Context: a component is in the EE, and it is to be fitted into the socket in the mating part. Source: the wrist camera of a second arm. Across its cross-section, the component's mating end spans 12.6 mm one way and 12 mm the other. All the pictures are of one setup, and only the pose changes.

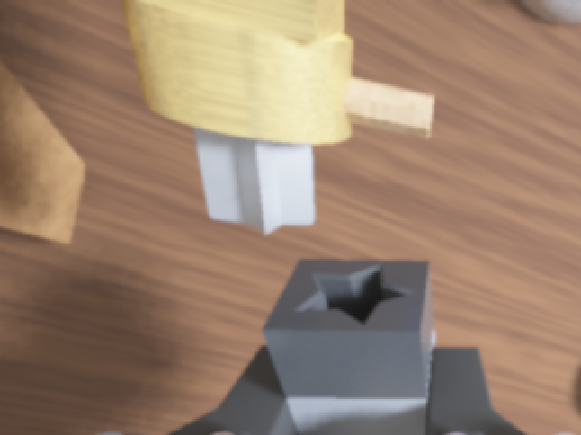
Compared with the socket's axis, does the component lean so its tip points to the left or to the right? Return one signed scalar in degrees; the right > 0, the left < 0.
-10
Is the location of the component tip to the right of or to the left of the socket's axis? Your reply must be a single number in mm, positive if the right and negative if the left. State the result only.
-10
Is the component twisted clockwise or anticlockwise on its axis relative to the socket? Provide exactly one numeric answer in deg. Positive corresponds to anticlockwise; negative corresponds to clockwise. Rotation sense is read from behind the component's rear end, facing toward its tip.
1
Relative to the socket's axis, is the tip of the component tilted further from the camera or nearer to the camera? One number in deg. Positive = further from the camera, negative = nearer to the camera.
0
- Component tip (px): [263, 215]

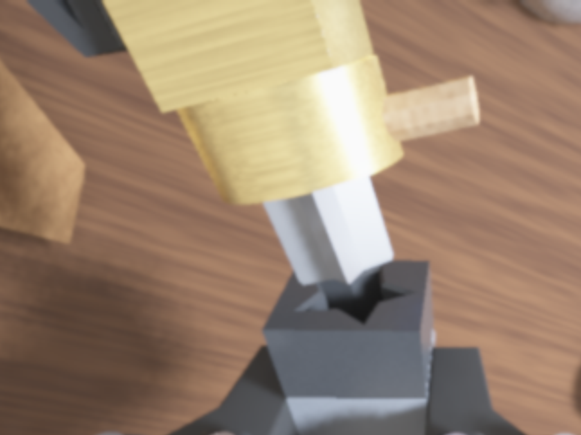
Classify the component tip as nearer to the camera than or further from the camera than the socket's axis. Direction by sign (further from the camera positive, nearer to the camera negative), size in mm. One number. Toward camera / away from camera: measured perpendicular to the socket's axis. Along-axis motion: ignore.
-5
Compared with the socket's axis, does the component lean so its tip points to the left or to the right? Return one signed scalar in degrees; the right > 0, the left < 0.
10
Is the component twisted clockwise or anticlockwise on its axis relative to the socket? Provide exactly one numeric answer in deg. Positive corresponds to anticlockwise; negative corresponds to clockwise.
-4
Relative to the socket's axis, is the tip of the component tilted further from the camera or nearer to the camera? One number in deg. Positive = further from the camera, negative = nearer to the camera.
-7
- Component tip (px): [347, 266]

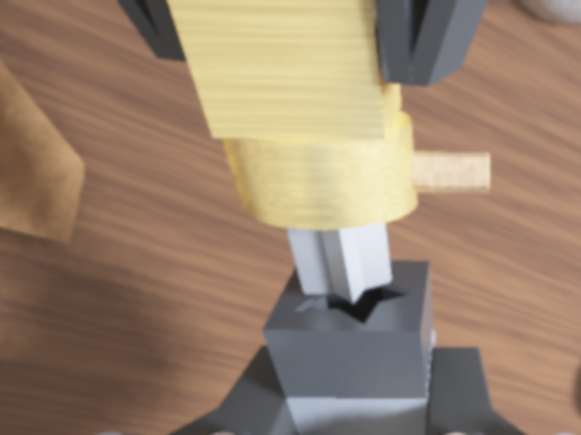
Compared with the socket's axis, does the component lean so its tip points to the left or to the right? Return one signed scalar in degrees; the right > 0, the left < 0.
0
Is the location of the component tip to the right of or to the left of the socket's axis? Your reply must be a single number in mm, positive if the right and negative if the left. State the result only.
-1
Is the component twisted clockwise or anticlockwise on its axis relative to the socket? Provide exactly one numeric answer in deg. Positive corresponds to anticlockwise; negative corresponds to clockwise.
0
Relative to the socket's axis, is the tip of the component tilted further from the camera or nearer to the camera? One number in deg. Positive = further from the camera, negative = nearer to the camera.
0
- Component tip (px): [347, 281]
